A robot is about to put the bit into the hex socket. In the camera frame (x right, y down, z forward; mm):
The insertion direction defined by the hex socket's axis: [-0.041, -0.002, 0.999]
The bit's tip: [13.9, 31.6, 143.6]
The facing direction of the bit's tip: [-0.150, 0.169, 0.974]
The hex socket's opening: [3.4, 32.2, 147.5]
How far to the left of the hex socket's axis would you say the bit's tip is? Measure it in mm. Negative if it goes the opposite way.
-10.4

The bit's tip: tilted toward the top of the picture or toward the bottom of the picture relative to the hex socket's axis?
Down

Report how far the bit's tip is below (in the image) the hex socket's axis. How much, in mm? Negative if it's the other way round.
-0.7

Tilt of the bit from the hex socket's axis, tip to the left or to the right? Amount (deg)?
Left, 6°
